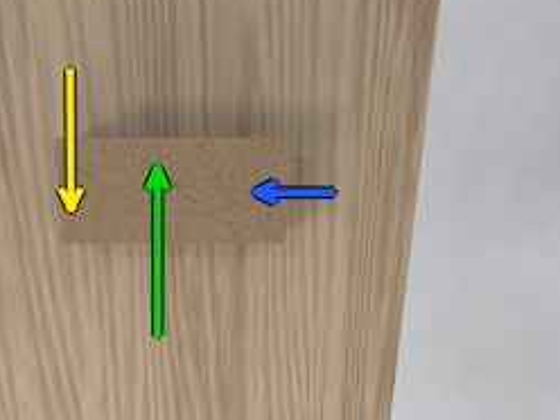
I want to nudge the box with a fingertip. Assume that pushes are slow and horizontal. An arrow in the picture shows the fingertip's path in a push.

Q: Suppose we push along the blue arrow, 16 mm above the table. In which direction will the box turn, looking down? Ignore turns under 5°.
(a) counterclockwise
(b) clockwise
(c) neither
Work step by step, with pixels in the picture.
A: The push goes from (332, 192) to (256, 192).
In the picture, it goes mostly left.
The center of mass is at (173, 192).
The push's line passes through the center of mass.
Pushing left, through the center of mass, slides it with almost no turn.
Answer: c
